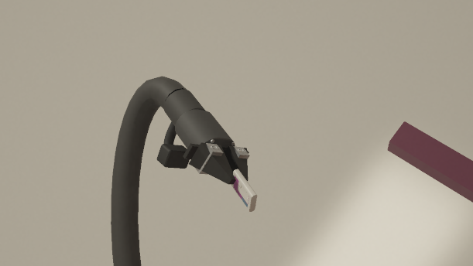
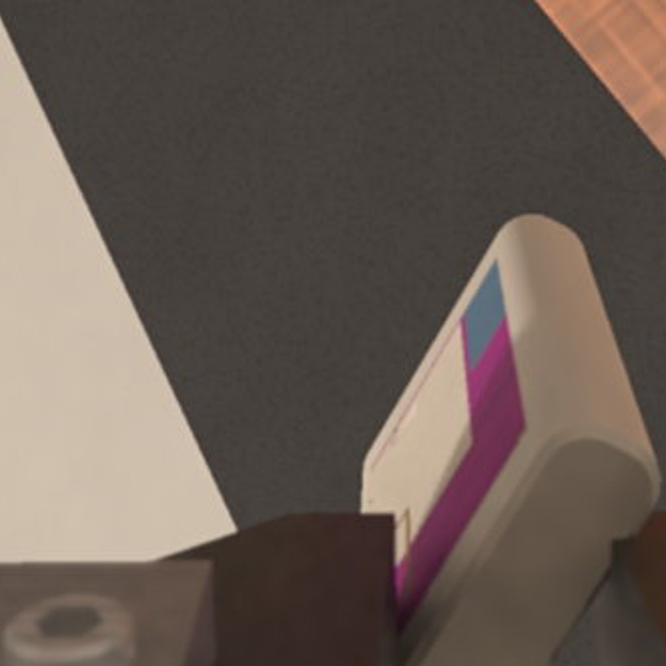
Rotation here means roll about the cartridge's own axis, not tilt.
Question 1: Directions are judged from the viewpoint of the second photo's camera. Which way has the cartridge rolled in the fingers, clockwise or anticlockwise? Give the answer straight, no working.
Clockwise

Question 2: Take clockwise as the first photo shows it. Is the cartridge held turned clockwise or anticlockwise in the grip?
Anticlockwise

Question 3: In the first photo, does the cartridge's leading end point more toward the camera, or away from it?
Toward

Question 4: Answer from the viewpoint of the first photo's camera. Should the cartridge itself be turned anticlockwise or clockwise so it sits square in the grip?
Clockwise
